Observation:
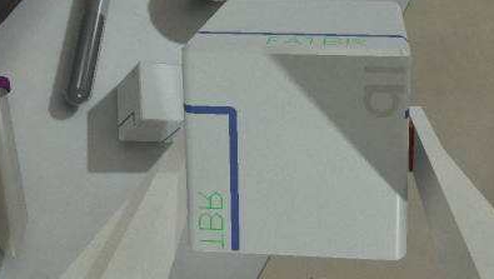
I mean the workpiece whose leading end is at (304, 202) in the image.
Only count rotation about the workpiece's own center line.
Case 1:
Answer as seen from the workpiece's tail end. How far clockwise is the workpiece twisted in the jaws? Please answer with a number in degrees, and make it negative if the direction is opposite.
5

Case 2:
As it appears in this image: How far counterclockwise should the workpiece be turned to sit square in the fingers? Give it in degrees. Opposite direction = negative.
5

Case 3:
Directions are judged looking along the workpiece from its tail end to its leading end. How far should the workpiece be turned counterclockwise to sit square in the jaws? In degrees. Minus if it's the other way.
5

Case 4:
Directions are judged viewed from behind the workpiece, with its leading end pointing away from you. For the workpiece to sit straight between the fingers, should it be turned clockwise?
No
